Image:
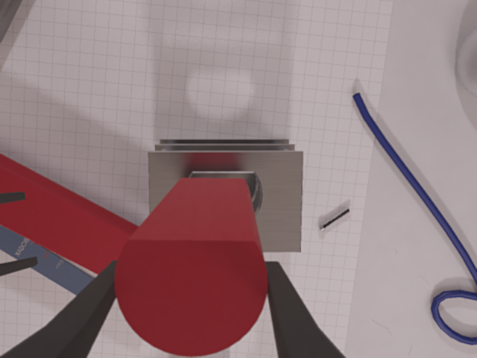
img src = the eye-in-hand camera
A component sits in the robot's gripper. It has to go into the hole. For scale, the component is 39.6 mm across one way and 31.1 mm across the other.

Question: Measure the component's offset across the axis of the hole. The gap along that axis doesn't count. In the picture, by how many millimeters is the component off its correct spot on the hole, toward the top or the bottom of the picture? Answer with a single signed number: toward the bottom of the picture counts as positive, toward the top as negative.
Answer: -2.5 mm
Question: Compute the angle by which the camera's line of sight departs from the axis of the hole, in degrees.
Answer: 12 degrees
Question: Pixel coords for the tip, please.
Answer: [212, 199]
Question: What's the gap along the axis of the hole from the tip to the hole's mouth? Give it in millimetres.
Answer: Can't tell exactly when looking along the axis: probably 6 to 38 mm. A side view would help.
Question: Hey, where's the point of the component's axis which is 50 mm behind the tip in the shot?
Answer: [207, 217]
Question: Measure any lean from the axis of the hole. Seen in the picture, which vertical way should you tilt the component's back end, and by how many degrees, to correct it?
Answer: Down, 4°
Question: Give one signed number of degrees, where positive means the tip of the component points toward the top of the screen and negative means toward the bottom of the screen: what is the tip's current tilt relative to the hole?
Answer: -4
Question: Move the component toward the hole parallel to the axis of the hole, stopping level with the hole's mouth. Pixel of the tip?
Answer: [212, 190]
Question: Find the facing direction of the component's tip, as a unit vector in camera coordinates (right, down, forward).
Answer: [0.00, -0.11, 0.99]
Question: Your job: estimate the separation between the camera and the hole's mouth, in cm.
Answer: 31.1 cm
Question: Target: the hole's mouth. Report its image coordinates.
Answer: [223, 195]
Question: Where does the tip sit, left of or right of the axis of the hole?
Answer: Left
